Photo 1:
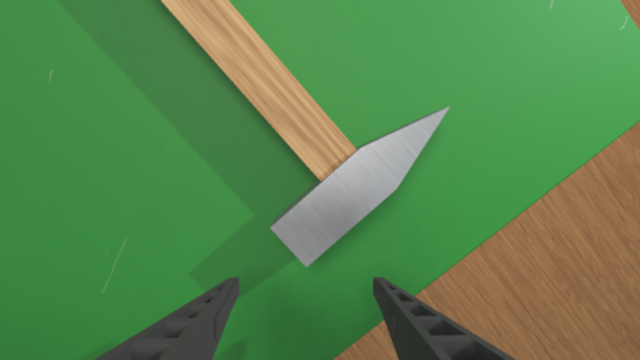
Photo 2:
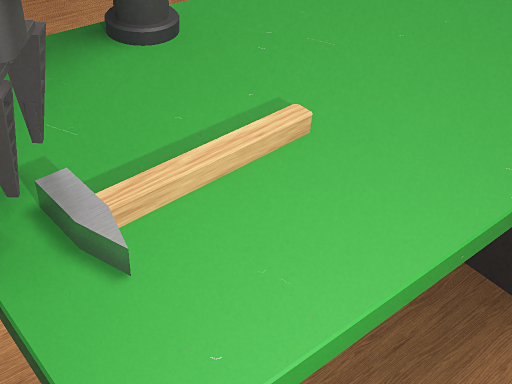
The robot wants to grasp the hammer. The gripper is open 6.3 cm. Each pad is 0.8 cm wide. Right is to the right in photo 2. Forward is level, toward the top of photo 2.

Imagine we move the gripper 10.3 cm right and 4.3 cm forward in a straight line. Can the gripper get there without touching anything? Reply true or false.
true
